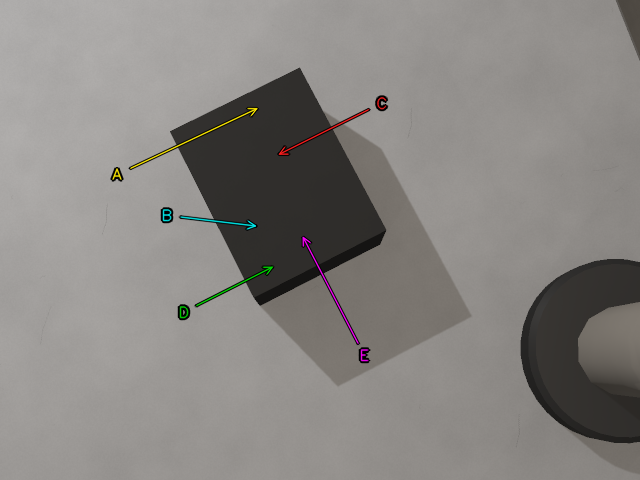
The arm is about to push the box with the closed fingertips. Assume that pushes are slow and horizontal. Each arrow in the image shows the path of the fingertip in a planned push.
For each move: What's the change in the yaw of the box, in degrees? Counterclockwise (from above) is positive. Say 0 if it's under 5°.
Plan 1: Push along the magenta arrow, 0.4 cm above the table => 0
